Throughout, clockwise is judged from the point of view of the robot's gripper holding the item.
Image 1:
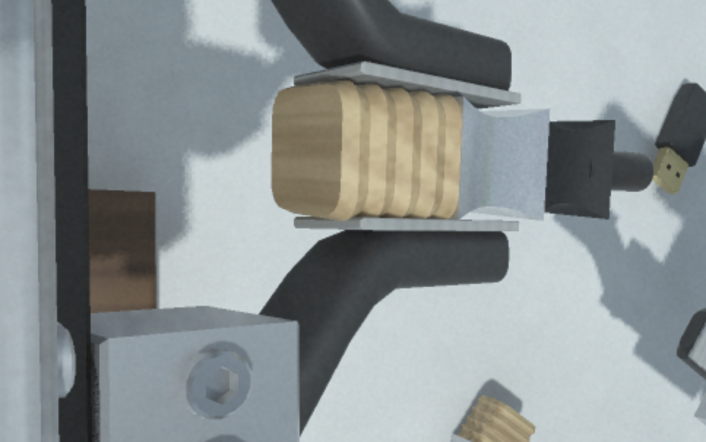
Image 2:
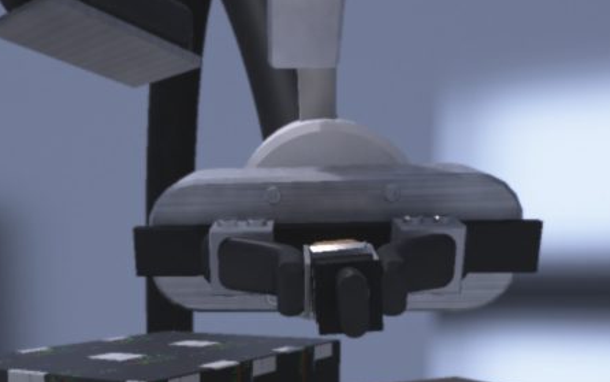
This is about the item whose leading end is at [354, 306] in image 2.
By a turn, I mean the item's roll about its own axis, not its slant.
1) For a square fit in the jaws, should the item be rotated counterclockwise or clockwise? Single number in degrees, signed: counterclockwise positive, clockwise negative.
4
